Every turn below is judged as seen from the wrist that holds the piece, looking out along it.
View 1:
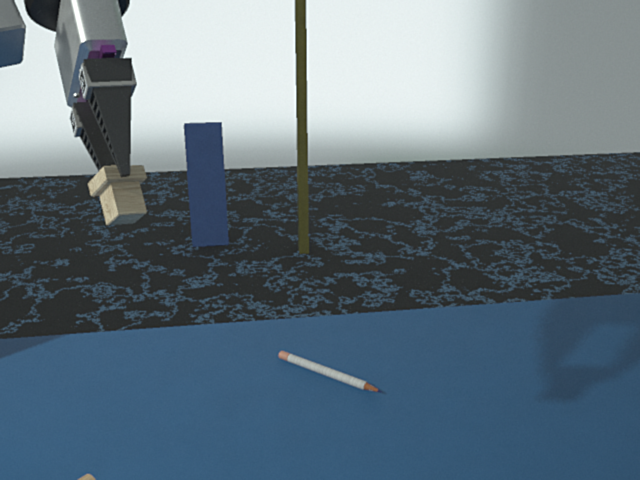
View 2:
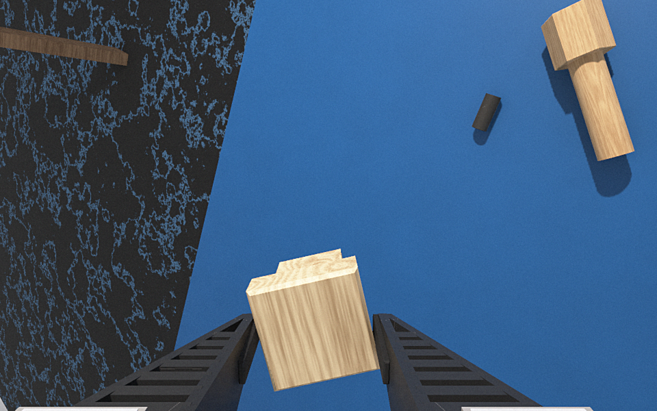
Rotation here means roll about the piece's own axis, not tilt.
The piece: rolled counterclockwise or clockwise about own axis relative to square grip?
counterclockwise
